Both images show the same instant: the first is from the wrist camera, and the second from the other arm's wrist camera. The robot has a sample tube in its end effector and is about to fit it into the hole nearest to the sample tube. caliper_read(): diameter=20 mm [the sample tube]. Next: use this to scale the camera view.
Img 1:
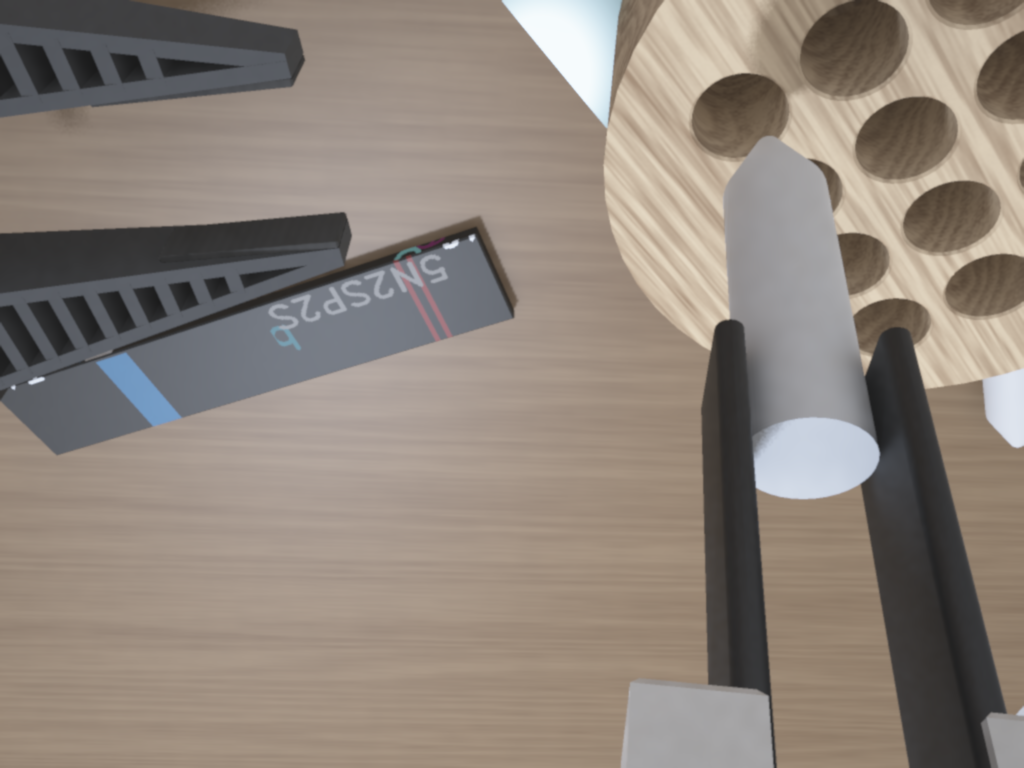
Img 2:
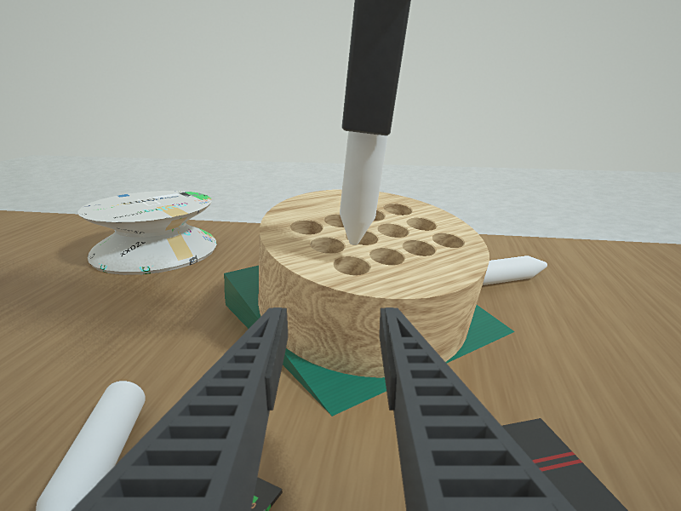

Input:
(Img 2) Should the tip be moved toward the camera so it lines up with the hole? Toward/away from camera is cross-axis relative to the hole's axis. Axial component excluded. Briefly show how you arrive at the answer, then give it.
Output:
Img 2: tip at x=353, y=243, hole at x=351, y=264
Img 1: tip at x=768, y=146, hole at x=740, y=118
Let g be the gap along the axis, d the offset away from img 2's camera, and s the offset to the right in img 2
s ≈ -0.5 mm
In img 2 it looks 12.3 mm out along the axis: 0.86 g + 0.51 d = 12.3
In img 1 it looks 5.2 mm across the axis (right is positive): 0.97 d - 0.23 s = 5.2
Solving: g = 11.2 mm, d = 5.2 mm
So: Yes

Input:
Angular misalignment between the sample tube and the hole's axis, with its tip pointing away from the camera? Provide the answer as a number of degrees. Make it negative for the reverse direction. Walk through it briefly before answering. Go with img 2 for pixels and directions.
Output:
If it were straight, the sample tube would be seen about 62° from end-on
It's seen about 62° from end-on
Its tail end leans 62 - 62 = 0°
So: 0
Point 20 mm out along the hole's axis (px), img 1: x=744, y=171
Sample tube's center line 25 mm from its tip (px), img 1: x=777, y=218
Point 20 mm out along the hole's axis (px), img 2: x=355, y=233
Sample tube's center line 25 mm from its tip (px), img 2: x=358, y=202
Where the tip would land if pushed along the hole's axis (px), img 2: x=351, y=260
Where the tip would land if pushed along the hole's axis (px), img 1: x=764, y=117
